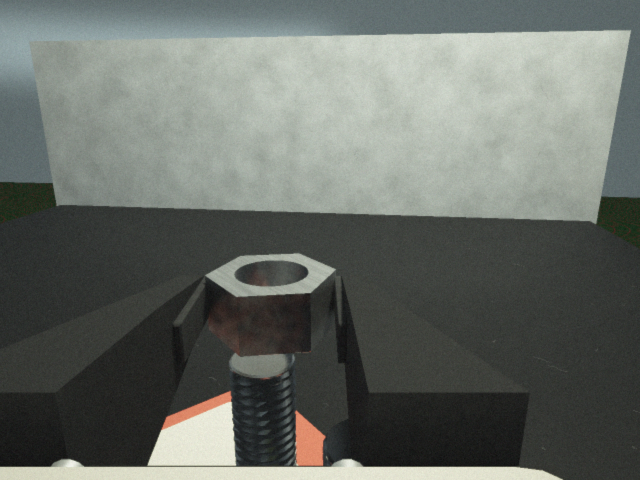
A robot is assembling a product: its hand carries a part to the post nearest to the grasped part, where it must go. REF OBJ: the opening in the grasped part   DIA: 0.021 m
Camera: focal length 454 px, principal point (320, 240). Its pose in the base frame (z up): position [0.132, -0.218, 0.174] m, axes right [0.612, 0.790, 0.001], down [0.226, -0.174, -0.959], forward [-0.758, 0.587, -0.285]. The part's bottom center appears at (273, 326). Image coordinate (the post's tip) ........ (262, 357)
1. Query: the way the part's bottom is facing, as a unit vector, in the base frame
[0.00, 0.00, -1.00]

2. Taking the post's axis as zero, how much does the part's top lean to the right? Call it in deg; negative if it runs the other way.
0

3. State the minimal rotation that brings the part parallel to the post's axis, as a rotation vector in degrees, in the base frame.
[0, 0, 0]

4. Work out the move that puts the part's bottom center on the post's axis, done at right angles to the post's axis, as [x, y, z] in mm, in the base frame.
[-1.0, -3.6, 0.0]

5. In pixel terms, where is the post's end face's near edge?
(262, 375)

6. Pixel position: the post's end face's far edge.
(262, 342)

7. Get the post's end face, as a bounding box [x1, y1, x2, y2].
[231, 342, 292, 375]

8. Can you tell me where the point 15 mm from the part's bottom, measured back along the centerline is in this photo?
(271, 278)

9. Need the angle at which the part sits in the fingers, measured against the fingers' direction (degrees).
90°

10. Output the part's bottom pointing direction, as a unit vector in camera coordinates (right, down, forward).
[0.00, 0.96, 0.28]

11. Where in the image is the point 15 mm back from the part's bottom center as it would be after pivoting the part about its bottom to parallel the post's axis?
(271, 278)

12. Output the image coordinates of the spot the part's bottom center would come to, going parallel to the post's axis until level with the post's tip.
(274, 355)
